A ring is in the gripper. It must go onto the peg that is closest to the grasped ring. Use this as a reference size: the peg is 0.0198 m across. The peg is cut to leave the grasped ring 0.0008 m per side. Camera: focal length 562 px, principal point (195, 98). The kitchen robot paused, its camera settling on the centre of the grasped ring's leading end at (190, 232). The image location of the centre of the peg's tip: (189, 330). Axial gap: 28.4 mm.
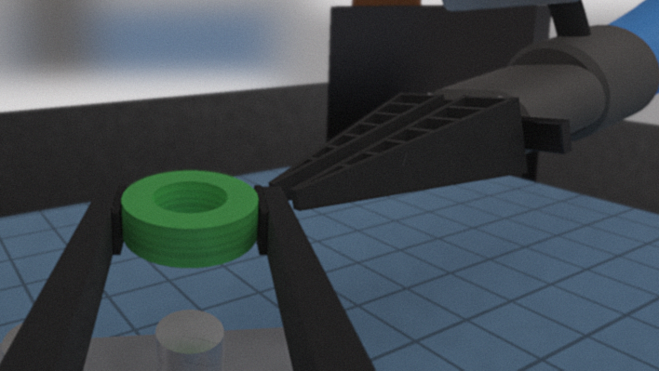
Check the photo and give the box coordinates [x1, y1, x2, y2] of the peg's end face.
[155, 309, 223, 353]
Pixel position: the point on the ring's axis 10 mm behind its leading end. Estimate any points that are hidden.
(190, 200)
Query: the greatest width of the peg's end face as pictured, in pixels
68 px
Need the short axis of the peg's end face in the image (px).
44 px
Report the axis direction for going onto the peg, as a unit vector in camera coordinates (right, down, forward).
[0.00, 0.97, 0.24]
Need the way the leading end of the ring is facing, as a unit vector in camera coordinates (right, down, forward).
[0.00, 0.97, 0.25]
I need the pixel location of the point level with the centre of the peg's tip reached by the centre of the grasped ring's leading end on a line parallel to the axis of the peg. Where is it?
(190, 319)
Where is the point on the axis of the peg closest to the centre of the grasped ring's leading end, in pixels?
(189, 241)
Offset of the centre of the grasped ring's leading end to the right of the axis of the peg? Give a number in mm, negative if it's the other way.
0
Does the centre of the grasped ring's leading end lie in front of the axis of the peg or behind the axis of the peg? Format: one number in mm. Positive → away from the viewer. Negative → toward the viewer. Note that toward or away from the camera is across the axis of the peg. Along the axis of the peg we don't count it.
5
